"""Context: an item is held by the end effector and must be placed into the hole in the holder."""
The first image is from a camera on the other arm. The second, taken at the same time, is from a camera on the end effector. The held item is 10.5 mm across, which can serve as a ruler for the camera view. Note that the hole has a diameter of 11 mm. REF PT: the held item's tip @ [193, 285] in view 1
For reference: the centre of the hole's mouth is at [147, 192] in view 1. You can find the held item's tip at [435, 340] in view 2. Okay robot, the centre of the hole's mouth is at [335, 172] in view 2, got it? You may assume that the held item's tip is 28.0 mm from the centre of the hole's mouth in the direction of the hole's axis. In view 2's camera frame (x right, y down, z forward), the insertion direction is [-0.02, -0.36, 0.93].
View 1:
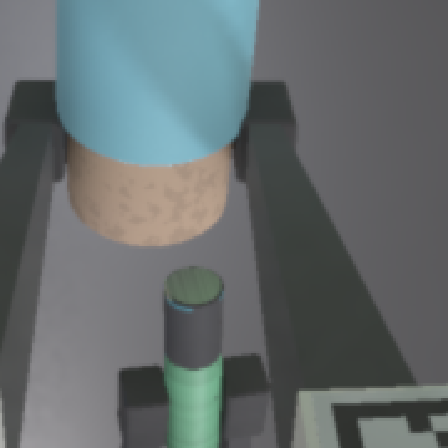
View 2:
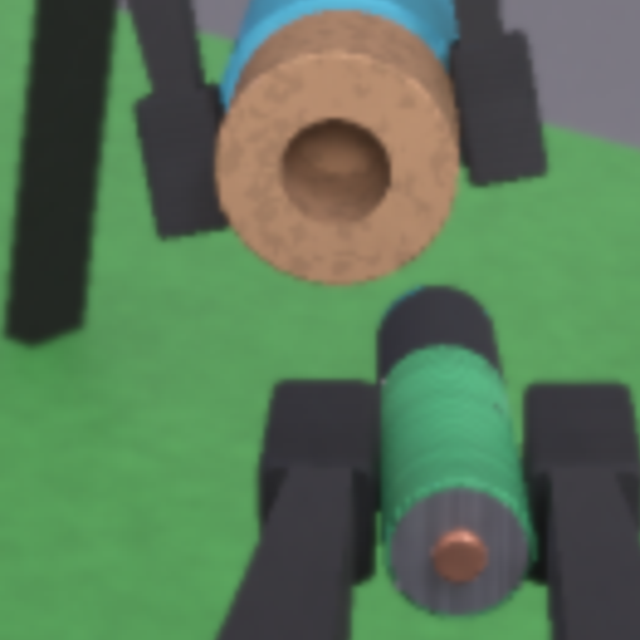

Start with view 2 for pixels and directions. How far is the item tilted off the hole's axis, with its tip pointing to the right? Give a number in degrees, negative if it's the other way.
-2

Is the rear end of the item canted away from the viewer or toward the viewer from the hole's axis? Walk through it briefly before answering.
If it were straight, the item would be seen about 23° from end-on
It's seen about 19° from end-on
Its rear end leans 23 - 19 = 4° toward the viewer, so its tip points away from the viewer
So: toward

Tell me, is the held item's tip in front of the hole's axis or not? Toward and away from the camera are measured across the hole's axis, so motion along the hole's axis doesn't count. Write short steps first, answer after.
View 2: tip at [435, 340], hole at [335, 172]
View 1: tip at [193, 285], hole at [147, 192]
Let g be the gap along the axis, d the offset away from view 2's camera, and s the offset to the right in view 2
s ≈ 10.6 mm
In view 2 it looks 13.0 mm out along the axis: 0.33 g + 0.94 d - 0.07 s = 13.0
In view 1 it looks 15.7 mm out along the axis: 0.74 g - 0.64 d - 0.19 s = 15.7
Solving: g = 28.1 mm, d = 4.8 mm
So: no
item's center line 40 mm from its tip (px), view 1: [192, 431]
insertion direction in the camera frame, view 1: [0.04, -0.84, -0.53]
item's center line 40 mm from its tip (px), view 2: [456, 528]
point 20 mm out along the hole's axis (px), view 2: [323, 245]
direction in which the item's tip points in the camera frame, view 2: [-0.07, -0.29, 0.96]
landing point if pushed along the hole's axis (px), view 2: [438, 227]
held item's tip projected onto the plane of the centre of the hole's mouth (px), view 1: [205, 163]

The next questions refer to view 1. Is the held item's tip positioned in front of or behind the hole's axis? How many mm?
behind, 7.9 mm

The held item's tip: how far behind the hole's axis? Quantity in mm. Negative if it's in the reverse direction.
7.9
